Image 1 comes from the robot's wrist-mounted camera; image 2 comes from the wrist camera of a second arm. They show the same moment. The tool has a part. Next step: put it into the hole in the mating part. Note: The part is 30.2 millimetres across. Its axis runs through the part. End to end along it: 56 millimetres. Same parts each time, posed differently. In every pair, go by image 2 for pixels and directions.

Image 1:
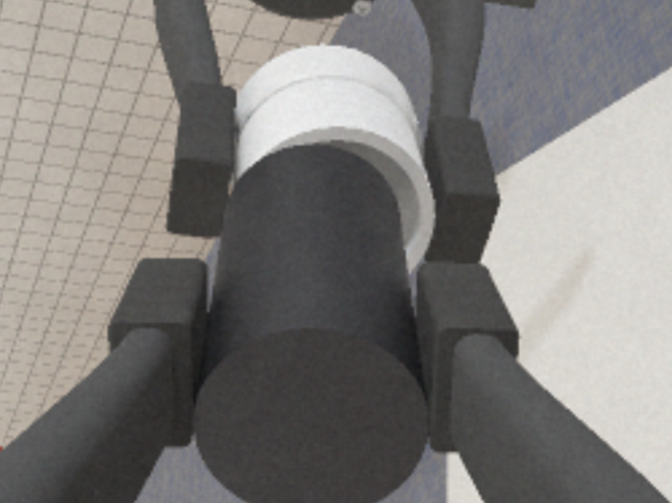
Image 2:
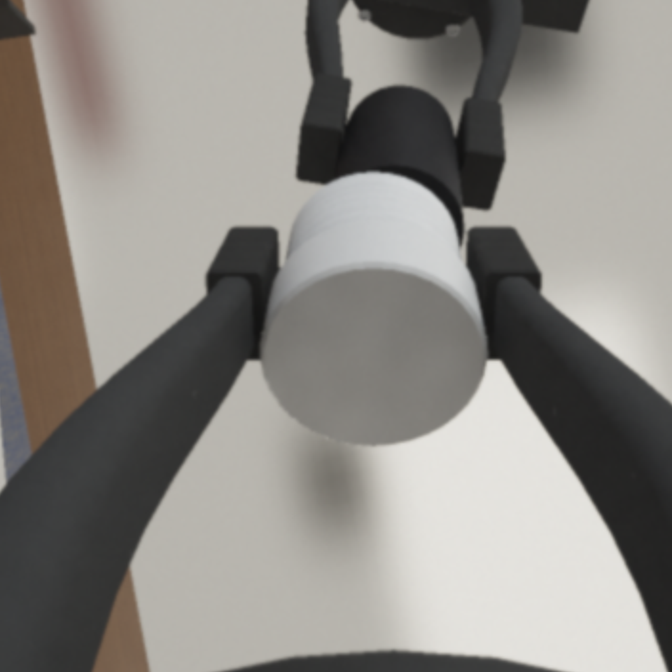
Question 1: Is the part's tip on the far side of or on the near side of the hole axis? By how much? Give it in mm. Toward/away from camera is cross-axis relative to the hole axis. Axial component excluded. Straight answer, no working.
near side, 1 mm
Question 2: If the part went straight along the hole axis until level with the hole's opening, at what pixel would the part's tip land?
(395, 244)

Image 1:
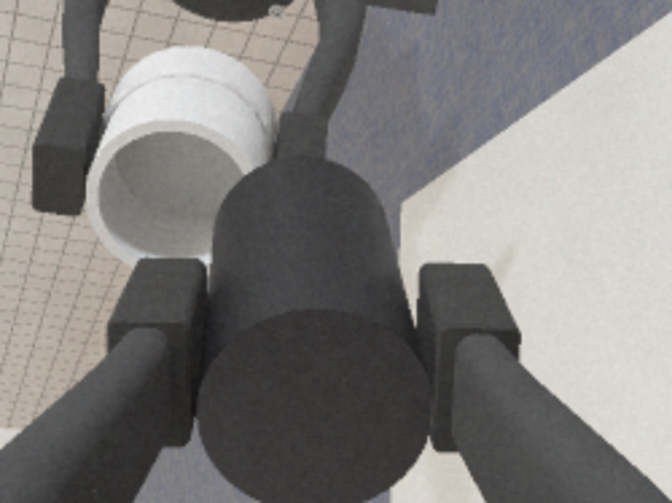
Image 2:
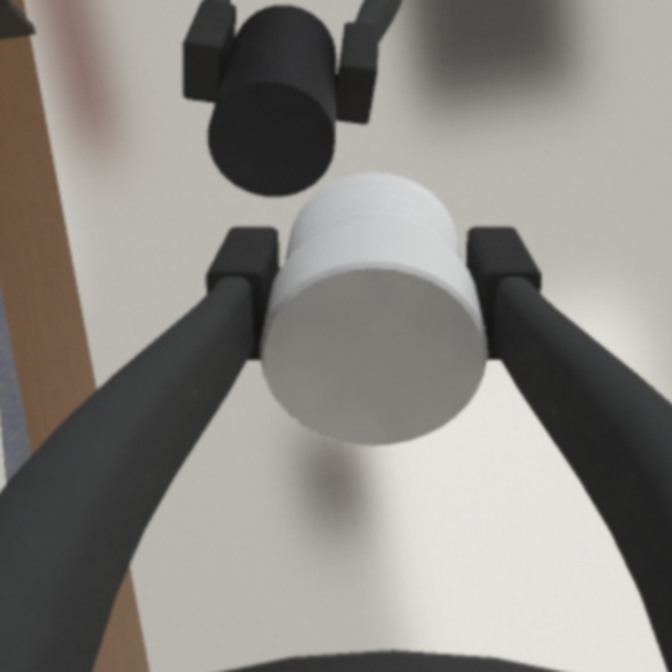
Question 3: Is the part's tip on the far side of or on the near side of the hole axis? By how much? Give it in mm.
near side, 9 mm
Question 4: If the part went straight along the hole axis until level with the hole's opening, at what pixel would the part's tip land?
(255, 197)

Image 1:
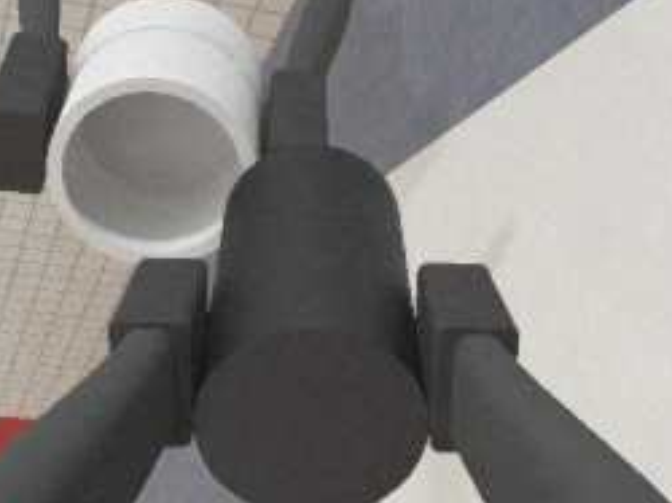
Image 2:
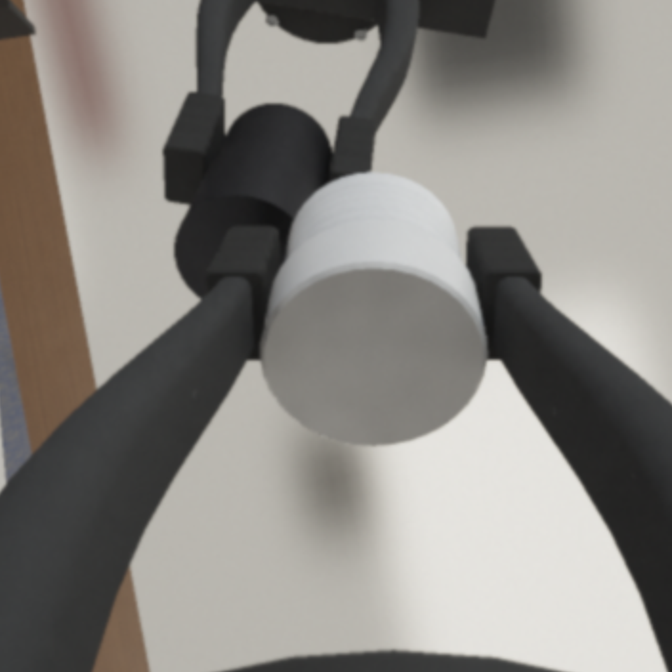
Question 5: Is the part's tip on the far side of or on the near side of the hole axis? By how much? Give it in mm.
far side, 8 mm
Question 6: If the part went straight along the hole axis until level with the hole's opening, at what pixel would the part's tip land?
(241, 265)

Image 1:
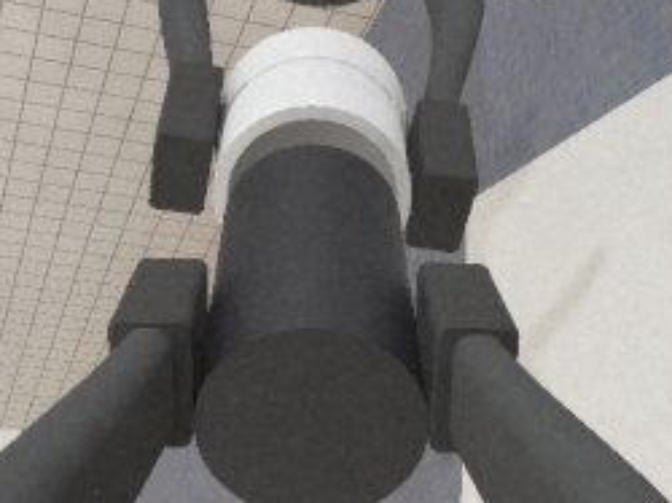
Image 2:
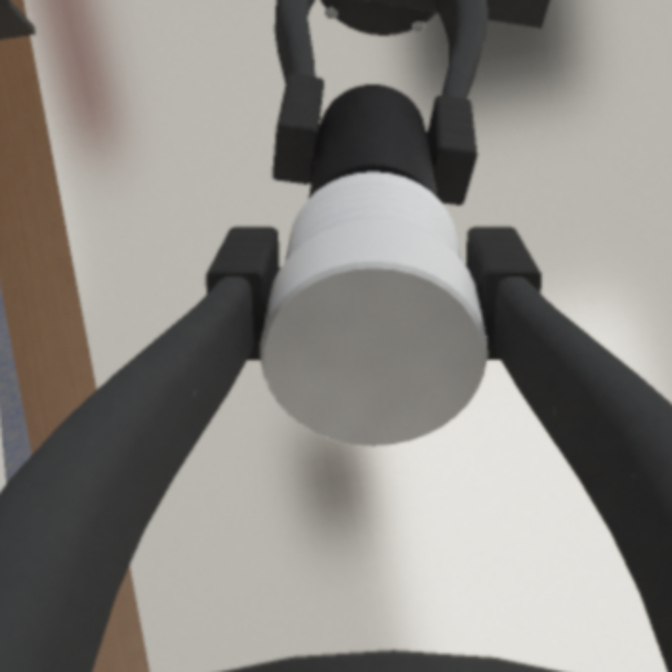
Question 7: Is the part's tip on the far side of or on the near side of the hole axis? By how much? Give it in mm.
0 mm
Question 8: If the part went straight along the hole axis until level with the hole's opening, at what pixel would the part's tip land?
(373, 250)
